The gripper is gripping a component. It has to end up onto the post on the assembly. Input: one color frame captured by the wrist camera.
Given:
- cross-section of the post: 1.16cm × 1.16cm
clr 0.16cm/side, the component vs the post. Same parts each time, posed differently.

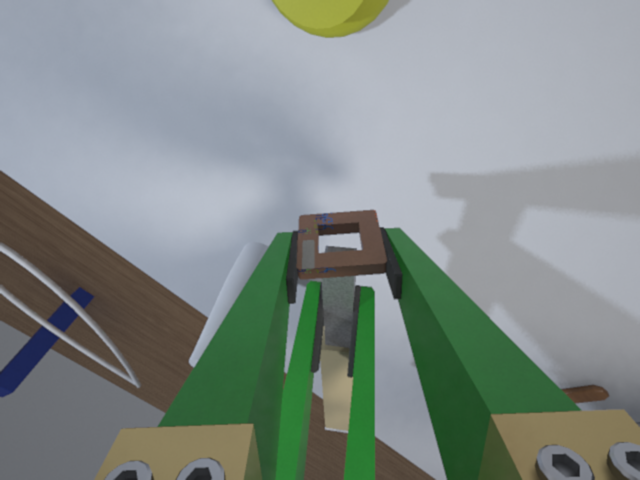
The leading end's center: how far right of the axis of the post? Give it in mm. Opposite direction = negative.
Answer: 0
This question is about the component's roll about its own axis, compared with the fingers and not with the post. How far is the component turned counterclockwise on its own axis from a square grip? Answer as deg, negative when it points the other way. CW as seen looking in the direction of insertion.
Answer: 0
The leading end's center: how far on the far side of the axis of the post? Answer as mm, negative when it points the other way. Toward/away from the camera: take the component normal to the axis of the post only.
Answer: 1
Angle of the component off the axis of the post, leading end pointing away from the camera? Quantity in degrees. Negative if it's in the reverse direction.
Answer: -5
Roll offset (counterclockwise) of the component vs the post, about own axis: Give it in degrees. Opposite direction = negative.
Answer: 10
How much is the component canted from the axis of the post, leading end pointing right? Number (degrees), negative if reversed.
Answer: 3
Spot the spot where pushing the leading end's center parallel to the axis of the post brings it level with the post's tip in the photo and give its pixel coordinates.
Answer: x=340, y=253

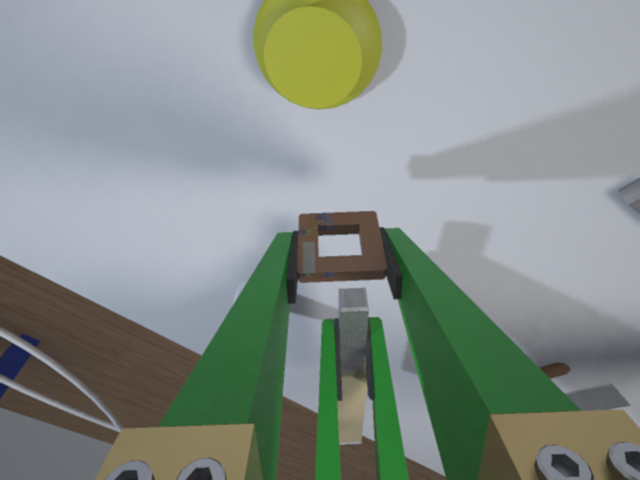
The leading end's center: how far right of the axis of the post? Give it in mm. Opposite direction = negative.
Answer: -5
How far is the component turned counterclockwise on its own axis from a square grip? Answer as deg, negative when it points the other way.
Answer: 0
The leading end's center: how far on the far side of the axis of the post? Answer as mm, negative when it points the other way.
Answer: -1
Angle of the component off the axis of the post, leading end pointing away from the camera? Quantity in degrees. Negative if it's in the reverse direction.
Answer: 0
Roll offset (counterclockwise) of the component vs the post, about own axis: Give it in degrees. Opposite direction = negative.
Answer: 0
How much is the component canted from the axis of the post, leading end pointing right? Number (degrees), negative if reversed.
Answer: 0
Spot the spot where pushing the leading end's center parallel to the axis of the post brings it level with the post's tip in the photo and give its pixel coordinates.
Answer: x=339, y=299

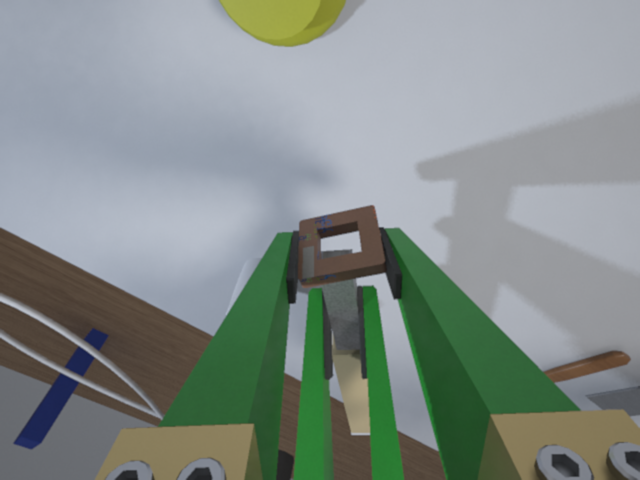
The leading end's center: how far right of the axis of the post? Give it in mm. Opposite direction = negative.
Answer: 3
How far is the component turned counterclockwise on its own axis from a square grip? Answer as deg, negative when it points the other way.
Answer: 0
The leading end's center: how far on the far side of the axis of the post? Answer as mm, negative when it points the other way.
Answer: 2
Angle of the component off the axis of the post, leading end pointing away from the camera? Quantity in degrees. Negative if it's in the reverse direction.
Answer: -1
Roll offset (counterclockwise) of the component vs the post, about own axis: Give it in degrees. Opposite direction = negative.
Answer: 4
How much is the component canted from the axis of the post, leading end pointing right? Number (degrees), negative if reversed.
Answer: 7
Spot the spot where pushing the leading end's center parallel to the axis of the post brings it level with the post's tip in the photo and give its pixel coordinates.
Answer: x=342, y=254

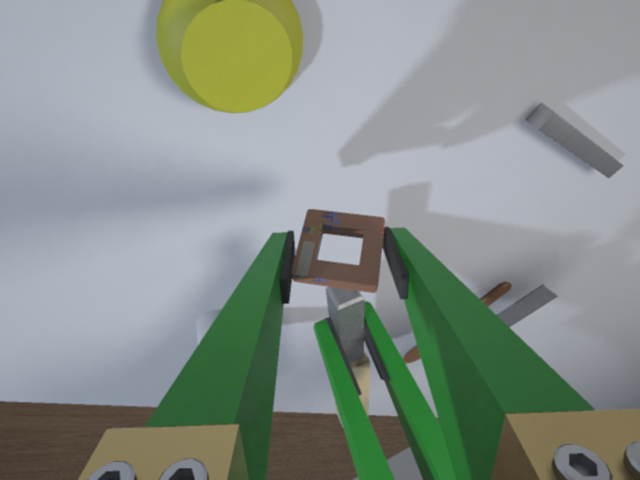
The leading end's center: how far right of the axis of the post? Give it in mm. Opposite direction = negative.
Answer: -1
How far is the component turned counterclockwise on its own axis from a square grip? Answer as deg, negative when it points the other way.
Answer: -12
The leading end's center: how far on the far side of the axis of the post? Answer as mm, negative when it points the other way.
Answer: 1
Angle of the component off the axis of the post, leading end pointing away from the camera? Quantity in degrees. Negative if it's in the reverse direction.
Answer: 5
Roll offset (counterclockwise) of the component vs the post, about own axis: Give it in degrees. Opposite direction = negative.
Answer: -34
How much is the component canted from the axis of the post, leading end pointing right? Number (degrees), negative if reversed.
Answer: -2
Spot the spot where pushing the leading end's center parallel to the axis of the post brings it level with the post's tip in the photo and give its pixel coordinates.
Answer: x=342, y=289

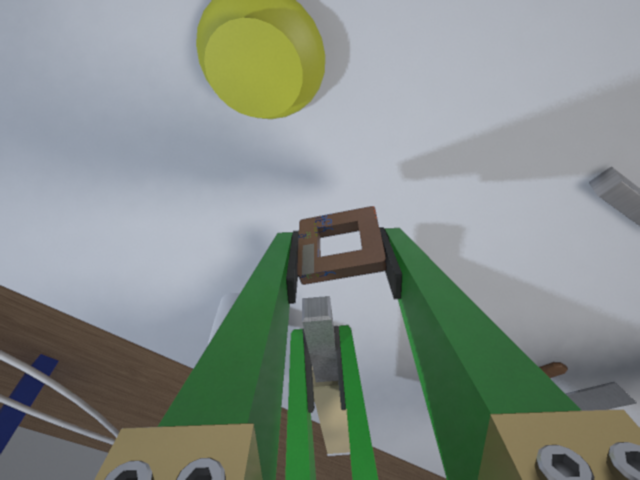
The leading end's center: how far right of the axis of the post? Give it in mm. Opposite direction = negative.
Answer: 12
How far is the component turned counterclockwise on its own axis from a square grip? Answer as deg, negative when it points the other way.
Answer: 0
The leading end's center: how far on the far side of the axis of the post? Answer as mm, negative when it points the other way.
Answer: 2
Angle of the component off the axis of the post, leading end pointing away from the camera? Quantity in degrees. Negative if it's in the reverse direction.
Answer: -3
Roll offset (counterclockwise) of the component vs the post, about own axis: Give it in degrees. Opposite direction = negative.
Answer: -1
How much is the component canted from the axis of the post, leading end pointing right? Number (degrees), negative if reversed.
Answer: 7
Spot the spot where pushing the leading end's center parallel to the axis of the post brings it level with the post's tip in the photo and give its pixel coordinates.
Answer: x=345, y=299

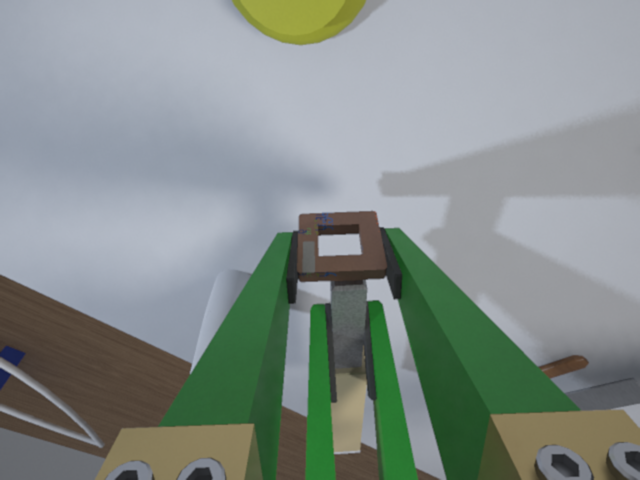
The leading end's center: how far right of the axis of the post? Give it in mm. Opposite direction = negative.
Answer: -3
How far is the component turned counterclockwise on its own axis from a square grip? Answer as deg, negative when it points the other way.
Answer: 0
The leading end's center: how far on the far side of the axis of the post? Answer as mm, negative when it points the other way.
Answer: 11
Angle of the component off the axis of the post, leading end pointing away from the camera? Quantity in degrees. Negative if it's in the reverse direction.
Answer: 0
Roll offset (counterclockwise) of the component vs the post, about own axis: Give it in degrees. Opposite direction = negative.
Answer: -2
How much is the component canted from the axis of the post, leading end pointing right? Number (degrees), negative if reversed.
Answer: 0
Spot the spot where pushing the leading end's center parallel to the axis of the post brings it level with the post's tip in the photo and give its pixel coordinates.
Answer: x=339, y=249
